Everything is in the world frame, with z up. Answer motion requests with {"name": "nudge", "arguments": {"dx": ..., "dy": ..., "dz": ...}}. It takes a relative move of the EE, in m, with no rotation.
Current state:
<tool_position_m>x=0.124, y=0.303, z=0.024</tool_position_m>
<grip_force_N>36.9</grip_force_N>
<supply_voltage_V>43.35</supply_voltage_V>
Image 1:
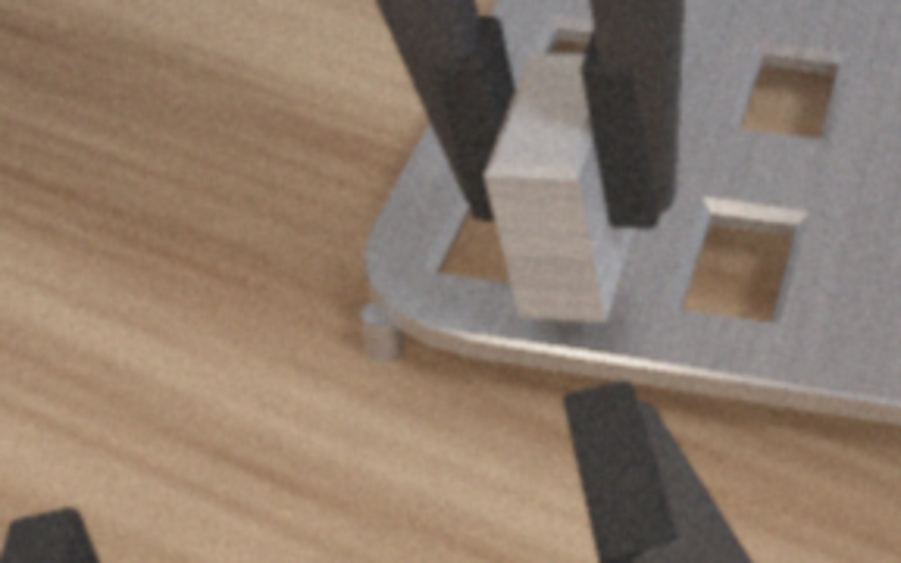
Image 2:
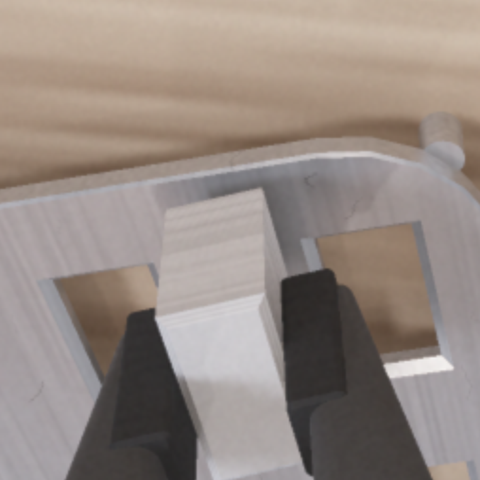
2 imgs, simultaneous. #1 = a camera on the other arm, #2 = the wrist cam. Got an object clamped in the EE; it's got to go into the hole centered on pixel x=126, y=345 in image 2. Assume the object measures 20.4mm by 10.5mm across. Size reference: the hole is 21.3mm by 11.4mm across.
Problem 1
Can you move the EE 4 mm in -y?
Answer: {"name": "nudge", "arguments": {"dx": 0.000, "dy": -0.004, "dz": 0.000}}
